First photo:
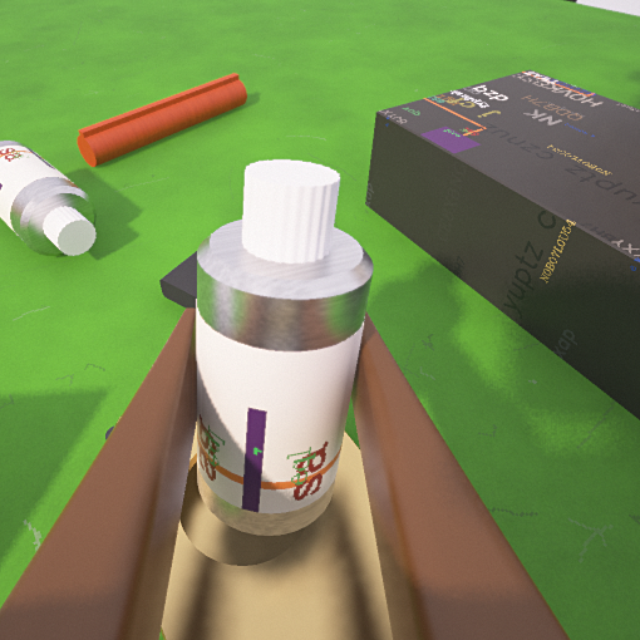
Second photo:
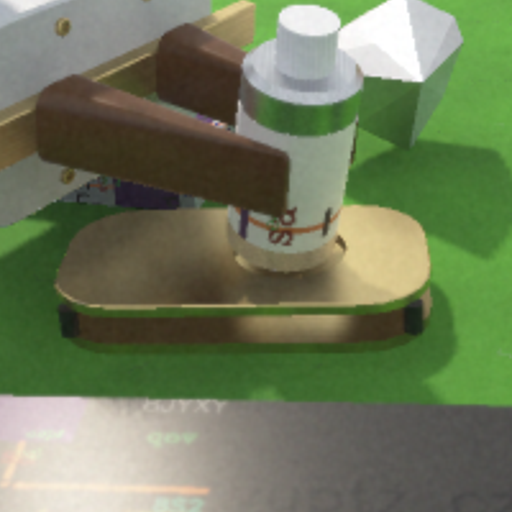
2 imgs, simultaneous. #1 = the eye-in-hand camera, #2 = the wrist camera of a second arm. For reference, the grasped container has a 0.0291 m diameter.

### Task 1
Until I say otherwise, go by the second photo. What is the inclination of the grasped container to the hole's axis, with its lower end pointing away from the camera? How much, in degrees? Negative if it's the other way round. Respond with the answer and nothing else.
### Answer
12.6
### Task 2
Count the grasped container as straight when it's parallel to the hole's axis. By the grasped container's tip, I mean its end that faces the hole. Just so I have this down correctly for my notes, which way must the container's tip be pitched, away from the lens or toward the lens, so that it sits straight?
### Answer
Toward
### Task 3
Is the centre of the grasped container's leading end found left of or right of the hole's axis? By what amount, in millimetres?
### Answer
3 mm left
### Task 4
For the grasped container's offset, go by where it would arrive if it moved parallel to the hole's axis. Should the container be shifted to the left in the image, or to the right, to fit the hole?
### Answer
It should be shifted to the right.
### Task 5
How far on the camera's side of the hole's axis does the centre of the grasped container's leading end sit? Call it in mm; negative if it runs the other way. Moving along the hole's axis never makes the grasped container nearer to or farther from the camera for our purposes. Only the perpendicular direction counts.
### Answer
4
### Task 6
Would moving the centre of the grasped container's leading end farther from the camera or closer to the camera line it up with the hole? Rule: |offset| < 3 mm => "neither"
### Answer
farther
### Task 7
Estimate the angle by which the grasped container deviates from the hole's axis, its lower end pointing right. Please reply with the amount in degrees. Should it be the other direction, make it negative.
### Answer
-8.5
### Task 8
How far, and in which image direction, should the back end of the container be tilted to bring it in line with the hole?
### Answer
8.5° to the left
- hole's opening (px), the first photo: (245, 490)
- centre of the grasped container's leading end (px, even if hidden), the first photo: (265, 479)
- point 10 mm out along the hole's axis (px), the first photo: (243, 468)
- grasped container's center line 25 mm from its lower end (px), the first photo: (273, 388)
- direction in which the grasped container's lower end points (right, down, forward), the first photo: [-0.07, 0.89, 0.46]
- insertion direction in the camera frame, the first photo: [0.02, 0.75, 0.66]
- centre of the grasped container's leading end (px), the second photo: (280, 239)
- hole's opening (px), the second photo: (290, 249)
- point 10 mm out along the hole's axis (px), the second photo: (288, 216)
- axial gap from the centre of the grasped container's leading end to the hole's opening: 5 mm
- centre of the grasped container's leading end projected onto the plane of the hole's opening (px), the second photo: (281, 256)
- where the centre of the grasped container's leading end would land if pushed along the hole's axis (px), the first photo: (266, 490)
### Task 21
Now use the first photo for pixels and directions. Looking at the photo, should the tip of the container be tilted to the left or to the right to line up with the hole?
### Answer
To the right.
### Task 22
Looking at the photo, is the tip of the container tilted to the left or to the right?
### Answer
To the left.
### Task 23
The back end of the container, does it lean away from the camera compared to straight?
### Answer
Yes
